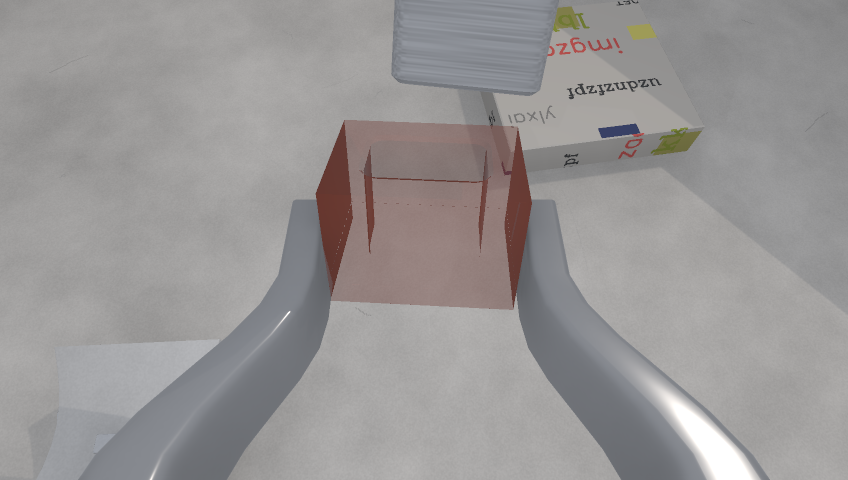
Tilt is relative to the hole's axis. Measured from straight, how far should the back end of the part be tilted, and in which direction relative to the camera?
4°, toward the camera
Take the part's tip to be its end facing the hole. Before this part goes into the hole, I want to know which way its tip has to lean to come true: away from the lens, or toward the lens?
Away from the lens
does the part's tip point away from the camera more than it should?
no
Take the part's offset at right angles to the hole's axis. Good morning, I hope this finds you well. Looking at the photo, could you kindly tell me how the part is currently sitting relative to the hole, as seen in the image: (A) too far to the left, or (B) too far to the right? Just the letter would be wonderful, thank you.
B
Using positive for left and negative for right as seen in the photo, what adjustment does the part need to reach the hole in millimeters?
+5.7 mm
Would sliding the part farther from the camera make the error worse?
No
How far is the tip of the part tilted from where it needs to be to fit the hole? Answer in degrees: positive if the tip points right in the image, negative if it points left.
-4°
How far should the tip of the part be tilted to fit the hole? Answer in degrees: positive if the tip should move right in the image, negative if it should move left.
+4°
